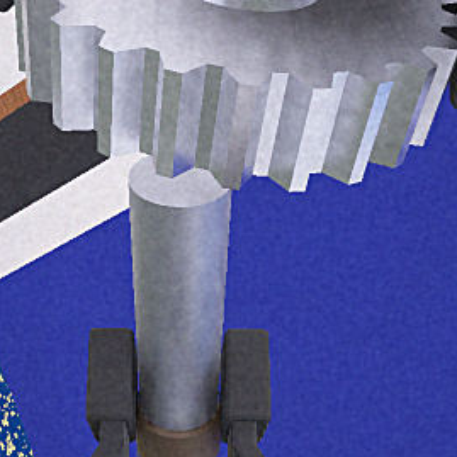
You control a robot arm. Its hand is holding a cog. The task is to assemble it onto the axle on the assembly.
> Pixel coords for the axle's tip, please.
(180, 177)

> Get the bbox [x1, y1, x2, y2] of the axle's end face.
[128, 149, 232, 206]

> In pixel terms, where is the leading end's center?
(229, 72)

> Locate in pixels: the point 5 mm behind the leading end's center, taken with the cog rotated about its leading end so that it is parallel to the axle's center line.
(232, 23)

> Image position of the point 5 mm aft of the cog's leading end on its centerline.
(236, 24)

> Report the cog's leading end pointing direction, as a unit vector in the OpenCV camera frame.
[-0.10, 0.64, 0.76]

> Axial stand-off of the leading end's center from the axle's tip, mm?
13.5 mm

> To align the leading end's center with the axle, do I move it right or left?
Left

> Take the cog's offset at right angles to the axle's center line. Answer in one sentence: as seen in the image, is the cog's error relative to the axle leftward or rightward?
Its error is rightward.

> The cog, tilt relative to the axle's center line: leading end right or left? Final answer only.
Left

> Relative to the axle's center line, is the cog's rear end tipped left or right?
Right

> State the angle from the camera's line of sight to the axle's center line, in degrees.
58.4

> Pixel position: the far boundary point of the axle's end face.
(182, 149)

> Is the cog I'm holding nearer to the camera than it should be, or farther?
It's nearer than it should be.

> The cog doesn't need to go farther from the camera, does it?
Yes, it does.

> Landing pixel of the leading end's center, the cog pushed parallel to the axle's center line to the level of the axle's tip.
(223, 183)
